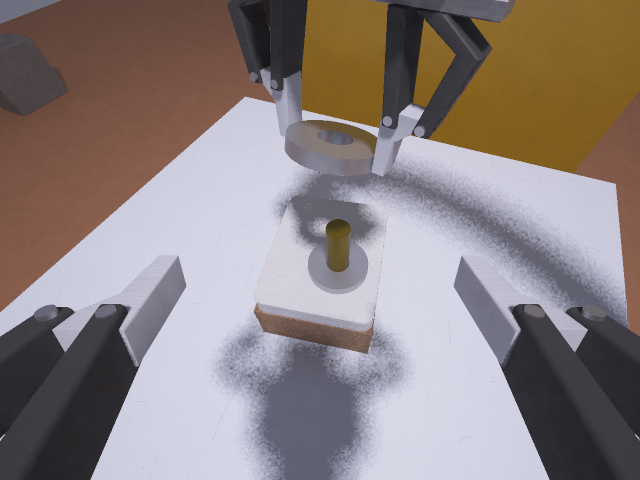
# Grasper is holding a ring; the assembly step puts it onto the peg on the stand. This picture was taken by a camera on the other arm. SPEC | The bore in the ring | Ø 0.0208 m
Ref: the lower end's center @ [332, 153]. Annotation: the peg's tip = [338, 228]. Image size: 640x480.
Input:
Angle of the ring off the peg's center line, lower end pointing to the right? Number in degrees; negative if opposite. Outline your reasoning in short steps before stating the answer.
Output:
Lower end at [332, 153]
10 mm back along its center line: [335, 136]
If it were straight, that would be at [332, 138]
The difference has a component of 3.2 px to the right
At about 1.81 px/mm, that's 3.2 / 1.81 = 1.8 mm
Its top leans asin(1.8 / 10) = 10° that way, so its lower end points to the left
So: -10
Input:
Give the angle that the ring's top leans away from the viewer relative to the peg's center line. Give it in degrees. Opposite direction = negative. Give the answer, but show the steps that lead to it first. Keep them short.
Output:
If it were straight, the ring would be seen about 52° from end-on
It's seen about 68° from end-on
Its top leans 68 - 52 = 16° away from the viewer, so its lower end points toward the viewer
So: 16
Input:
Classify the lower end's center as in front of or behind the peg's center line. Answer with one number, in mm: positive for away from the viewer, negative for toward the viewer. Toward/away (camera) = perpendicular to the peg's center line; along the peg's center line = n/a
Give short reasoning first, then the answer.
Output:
Lower end at [332, 153], peg at [338, 228]
Gap along the axis ≈ 77.1 mm
Pushed straight on, it lands at [333, 234]
Its miss has a component of 6.0 px toward the viewer
Scale that way ≈ 1.01 px/mm
Offset = 6.0 / 1.01 = 5.9 mm
So: -5.9
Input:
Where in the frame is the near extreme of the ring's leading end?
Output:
[334, 175]
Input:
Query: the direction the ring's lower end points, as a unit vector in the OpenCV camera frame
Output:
[-0.15, 0.77, 0.62]
